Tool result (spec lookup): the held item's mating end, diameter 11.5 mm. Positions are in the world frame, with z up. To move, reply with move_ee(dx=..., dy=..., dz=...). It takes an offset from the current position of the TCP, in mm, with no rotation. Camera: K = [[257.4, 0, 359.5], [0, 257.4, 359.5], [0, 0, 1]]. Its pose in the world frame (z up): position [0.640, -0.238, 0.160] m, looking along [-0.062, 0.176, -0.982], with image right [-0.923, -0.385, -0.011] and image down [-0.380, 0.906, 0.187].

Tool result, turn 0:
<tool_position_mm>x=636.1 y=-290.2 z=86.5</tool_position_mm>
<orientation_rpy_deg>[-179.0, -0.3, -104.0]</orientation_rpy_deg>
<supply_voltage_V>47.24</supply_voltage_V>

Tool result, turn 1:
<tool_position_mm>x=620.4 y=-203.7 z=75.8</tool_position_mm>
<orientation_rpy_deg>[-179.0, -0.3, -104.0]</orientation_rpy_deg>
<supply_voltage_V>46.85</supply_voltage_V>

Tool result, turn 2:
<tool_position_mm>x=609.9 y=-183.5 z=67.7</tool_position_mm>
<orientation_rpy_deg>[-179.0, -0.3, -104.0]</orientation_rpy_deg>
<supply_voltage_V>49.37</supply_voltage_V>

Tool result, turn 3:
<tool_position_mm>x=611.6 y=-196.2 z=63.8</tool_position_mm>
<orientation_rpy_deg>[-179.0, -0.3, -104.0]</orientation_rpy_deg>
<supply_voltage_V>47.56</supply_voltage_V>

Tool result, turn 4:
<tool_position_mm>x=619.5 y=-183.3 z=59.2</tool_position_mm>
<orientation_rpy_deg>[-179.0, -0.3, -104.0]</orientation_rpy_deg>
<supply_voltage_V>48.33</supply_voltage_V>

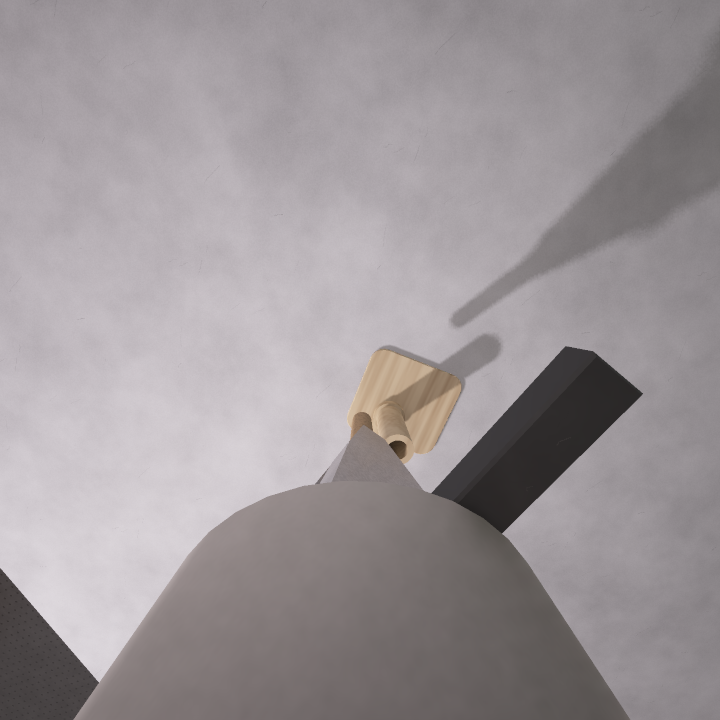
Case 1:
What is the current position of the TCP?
x=619.5 y=-183.3 z=59.2
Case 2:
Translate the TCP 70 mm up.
move_ee(dx=0.0, dy=0.0, dz=70.0)
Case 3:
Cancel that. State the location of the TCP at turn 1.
x=620.4 y=-203.7 z=75.8
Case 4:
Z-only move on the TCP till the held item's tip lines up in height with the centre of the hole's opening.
move_ee(dx=0.0, dy=0.0, dz=-0.2)
